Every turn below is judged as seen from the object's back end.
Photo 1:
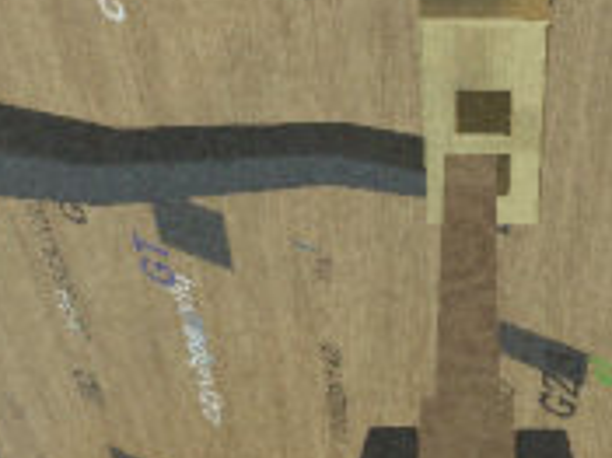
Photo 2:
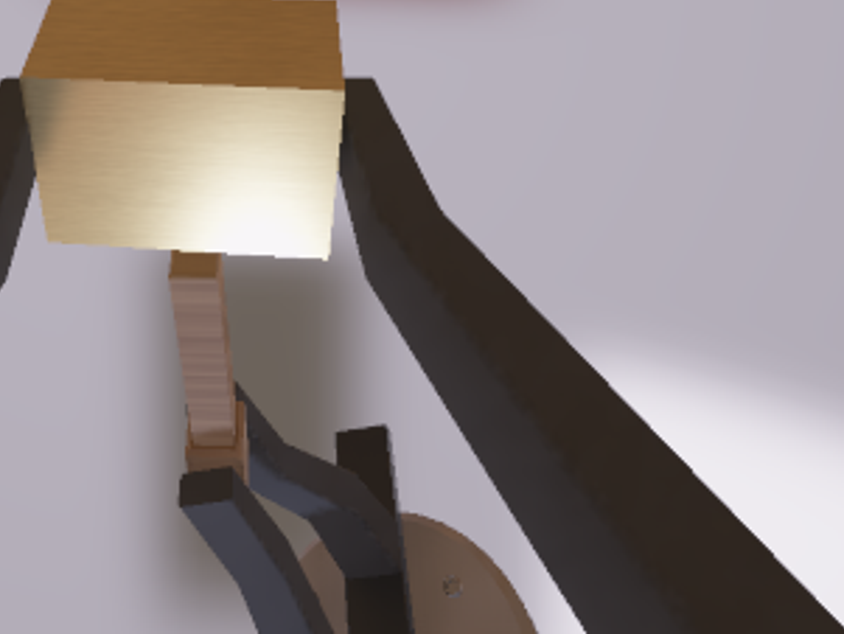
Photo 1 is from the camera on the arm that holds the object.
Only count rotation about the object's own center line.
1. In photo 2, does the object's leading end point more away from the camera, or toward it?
Toward
